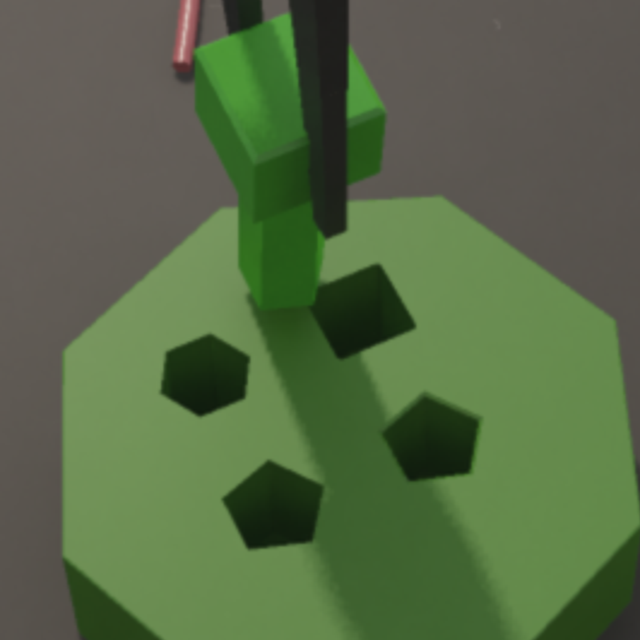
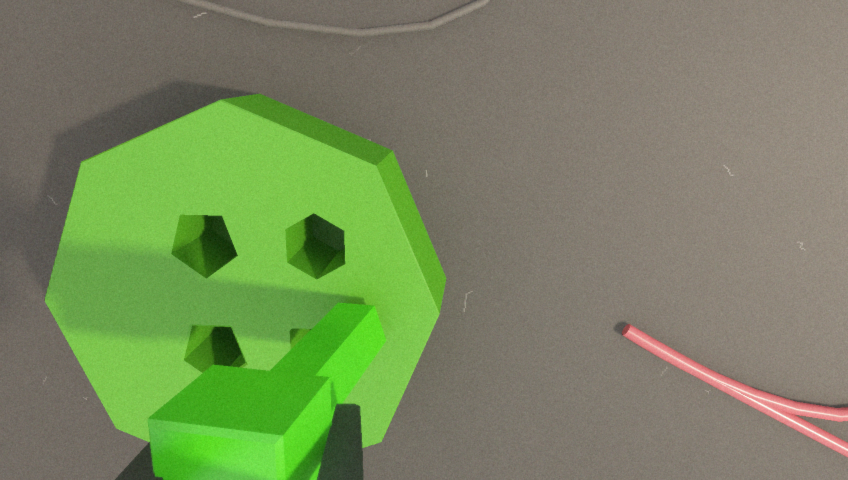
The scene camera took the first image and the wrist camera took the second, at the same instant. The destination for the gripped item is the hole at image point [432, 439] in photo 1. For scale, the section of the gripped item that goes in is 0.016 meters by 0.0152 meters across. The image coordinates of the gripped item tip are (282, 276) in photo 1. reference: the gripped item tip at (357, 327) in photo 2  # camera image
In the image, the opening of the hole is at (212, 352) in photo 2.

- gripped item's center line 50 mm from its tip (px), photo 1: (287, 146)
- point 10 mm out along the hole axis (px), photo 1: (433, 410)
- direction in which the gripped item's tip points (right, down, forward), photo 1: [-0.03, 0.48, 0.88]
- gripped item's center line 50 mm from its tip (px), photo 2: (276, 423)
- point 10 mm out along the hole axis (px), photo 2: (197, 368)
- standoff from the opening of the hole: 0.31 cm
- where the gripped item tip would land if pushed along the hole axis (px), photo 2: (360, 323)
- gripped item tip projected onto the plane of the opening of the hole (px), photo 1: (283, 285)
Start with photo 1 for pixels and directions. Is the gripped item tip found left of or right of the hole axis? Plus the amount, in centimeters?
left, 2.66 cm
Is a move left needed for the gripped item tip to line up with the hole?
no
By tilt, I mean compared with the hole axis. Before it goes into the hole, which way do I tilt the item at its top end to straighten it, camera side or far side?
Far side
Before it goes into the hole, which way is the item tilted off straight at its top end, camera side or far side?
Camera side
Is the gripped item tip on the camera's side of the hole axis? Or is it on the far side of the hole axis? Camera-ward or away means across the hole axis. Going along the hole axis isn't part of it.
far side
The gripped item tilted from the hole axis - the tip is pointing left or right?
left
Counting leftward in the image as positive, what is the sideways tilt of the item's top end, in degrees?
-3°
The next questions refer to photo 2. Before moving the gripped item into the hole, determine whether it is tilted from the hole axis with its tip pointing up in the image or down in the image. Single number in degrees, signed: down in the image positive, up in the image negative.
0
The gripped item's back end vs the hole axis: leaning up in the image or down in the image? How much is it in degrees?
0°
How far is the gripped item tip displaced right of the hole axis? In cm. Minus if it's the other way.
4.14
